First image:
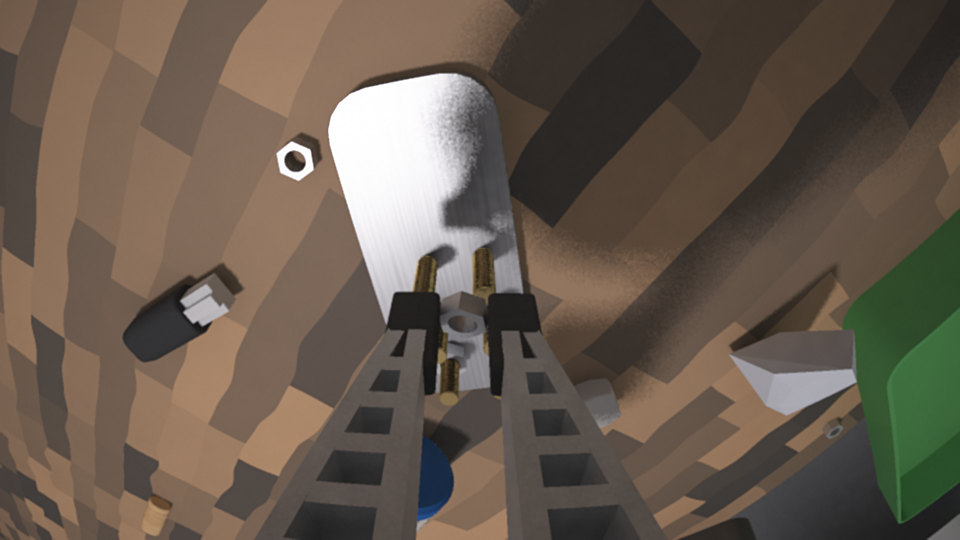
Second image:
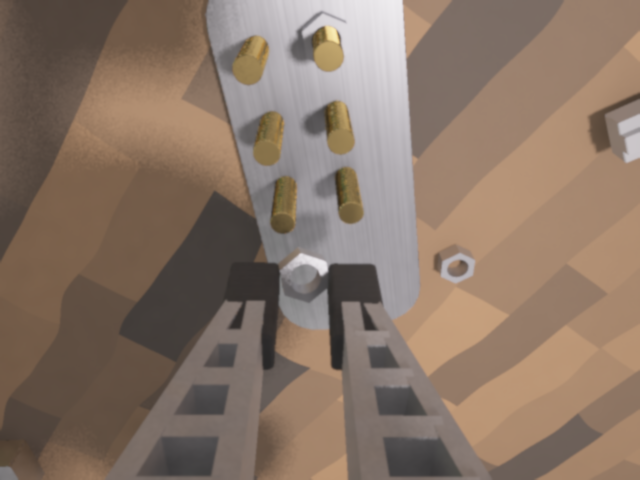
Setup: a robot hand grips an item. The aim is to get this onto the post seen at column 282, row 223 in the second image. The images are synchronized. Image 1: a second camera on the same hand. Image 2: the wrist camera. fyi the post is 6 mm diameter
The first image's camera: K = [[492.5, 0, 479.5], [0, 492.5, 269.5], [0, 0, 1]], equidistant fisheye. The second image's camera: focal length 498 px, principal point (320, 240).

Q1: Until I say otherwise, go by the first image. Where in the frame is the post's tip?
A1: (484, 297)
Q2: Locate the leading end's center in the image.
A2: (465, 305)
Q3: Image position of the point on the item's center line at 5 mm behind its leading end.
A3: (462, 324)
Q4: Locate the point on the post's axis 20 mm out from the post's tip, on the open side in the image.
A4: (487, 351)
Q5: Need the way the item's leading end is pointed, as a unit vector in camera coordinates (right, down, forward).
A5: [0.12, -0.74, 0.66]
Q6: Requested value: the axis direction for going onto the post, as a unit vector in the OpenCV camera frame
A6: [-0.02, -0.53, 0.85]
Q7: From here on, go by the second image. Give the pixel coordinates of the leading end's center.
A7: (302, 270)
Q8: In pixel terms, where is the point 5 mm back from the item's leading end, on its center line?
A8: (305, 278)
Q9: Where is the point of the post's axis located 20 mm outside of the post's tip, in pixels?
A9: (278, 275)
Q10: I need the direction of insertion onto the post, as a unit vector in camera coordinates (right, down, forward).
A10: [-0.02, -0.53, 0.85]
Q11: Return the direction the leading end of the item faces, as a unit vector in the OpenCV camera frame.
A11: [-0.16, -0.27, 0.95]
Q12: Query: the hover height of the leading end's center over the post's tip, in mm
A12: 11 mm
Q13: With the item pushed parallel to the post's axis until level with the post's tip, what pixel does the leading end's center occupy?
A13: (302, 243)
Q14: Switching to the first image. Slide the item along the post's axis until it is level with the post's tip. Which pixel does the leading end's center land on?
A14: (466, 278)
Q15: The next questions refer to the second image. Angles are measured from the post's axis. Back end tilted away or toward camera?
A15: toward
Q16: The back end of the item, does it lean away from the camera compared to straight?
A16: No
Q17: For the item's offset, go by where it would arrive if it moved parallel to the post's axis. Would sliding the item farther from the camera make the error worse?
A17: Yes
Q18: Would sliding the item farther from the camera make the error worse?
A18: Yes
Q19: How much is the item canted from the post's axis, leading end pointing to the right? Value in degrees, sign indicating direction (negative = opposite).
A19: -6.7
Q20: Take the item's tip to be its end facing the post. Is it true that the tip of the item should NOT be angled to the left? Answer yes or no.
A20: yes
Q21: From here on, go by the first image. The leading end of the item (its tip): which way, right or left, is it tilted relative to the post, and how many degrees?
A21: Right, 8.1°
